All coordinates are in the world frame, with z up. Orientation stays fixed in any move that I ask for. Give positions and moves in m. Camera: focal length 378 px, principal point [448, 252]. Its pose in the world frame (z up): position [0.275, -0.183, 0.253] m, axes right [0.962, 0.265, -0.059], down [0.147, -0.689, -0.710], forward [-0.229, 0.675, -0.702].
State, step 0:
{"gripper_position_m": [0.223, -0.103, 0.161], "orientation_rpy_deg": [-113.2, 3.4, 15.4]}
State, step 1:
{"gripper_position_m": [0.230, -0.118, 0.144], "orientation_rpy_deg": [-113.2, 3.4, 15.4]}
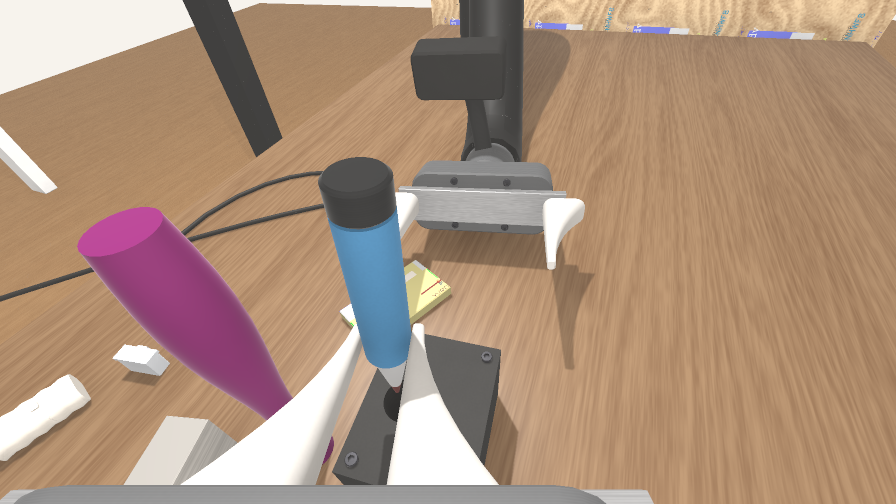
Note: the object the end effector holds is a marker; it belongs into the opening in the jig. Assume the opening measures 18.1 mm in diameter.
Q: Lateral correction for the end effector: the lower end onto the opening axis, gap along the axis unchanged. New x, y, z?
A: [0.232, -0.118, 0.144]
